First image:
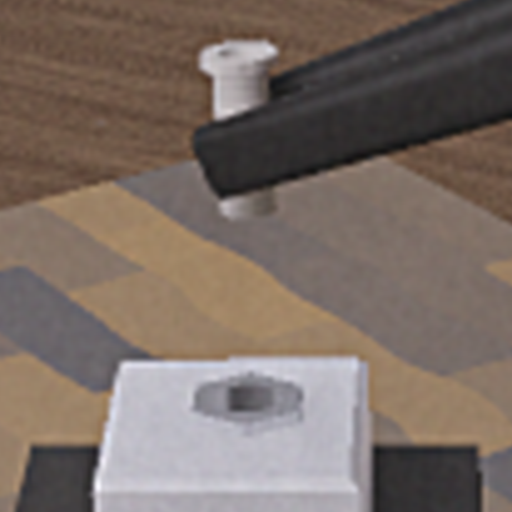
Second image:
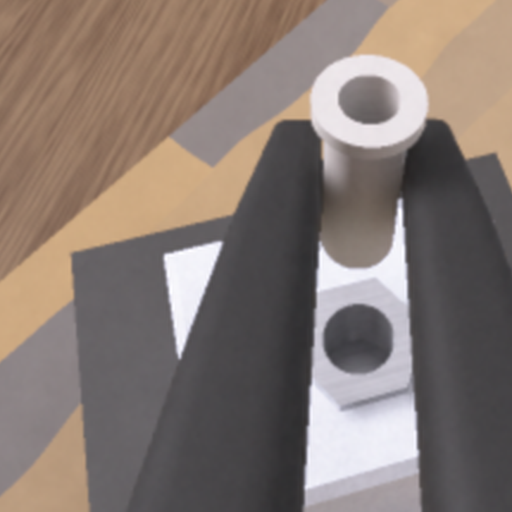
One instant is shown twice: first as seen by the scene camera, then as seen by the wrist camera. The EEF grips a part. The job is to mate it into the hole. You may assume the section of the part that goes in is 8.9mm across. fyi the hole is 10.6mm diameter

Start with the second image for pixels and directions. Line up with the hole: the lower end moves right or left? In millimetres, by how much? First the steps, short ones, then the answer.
Lower end at (357, 236), hole at (358, 338)
Gap along the axis ≈ 32.9 mm
Pushed straight in, it lands at (358, 349)
Its miss has a component of 0.3 px left
Scale that way ≈ 6.87 px/mm
Offset = 0.3 / 6.87 = 0.0 mm
Final answer: 0.0 mm

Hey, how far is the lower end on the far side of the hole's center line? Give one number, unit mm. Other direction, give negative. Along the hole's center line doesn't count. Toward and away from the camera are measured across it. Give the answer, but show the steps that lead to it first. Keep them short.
The second image: lower end at (357, 236), hole at (358, 338)
The first image: lower end at (249, 209), hole at (247, 398)
Let g be the gap along the axis, d the offset away from the second image's camera, and s the offset to the right in the second image
s ≈ 0.0 mm
In the second image it looks 11.5 mm out along the axis: 0.4 g + 0.92 d = 11.5
In the first image it looks 29.6 mm out along the axis: 0.91 g + 0.13 d + 0.4 s = 29.6
Solving: g = 32.8 mm, d = -1.8 mm
Final answer: -1.8

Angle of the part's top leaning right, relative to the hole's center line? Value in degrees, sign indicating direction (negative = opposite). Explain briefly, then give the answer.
Lower end at (357, 236)
20 mm back along its center line: (366, 134)
If it were straight, that would be at (356, 141)
The difference has a component of 10.2 px right
At about 9.46 px/mm, that's 10.2 / 9.46 = 1.1 mm
Its top leans asin(1.1 / 20) = 3° that way, so its lower end points left
Final answer: 3

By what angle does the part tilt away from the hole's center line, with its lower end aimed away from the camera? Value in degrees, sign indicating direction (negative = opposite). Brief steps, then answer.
If it were straight, the part would be seen about 29° from end-on
It's seen about 32° from end-on
Its top leans 32 - 29 = 3° farther from the camera, so its lower end points closer to the camera
Final answer: -3
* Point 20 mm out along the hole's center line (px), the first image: (242, 284)
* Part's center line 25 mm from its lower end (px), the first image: (239, 57)
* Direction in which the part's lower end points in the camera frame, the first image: [0.08, 0.96, 0.28]
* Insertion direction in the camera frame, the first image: [0.05, 0.94, 0.34]
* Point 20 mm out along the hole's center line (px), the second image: (357, 274)
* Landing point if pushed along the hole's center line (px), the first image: (256, 399)
